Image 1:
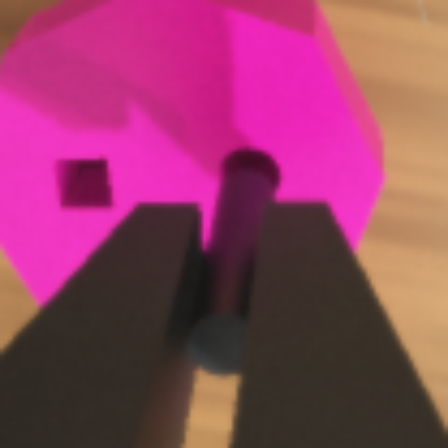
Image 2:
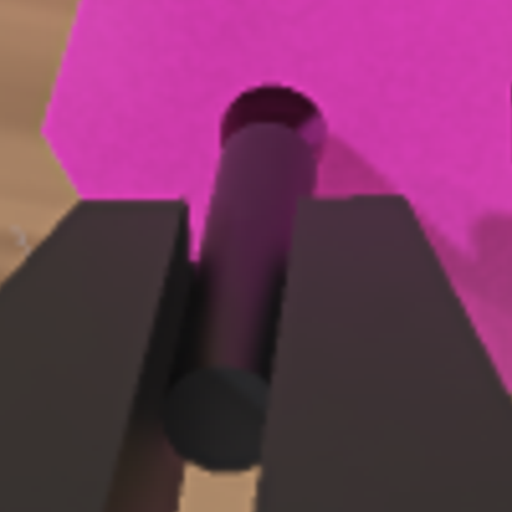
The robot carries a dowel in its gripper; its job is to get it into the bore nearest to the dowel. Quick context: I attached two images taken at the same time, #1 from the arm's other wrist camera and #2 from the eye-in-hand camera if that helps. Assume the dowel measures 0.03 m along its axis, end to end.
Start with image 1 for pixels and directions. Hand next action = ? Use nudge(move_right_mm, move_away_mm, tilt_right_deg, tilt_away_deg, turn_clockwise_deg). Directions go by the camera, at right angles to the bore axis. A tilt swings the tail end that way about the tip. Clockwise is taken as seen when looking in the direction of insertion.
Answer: nudge(0.0, 0.0, 0, 0, 0)
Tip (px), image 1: x=246, y=196
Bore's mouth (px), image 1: x=249, y=177
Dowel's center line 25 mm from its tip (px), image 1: x=227, y=316
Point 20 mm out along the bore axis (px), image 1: x=235, y=262
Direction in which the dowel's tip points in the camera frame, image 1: [0.01, -0.46, 0.89]
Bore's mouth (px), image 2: x=273, y=135
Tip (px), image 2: x=268, y=168
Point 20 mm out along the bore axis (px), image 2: x=249, y=280
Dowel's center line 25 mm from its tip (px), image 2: x=232, y=371
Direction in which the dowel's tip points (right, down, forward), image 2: [0.01, -0.46, 0.89]
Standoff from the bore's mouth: 5 mm
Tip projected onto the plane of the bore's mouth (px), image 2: x=273, y=135
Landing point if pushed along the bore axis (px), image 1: x=249, y=176
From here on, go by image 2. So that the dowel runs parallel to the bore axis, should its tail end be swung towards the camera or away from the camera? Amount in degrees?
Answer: 0°
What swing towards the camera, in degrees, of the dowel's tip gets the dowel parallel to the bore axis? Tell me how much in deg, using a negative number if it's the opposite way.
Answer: 0
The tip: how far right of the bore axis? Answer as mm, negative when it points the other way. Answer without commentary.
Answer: 0
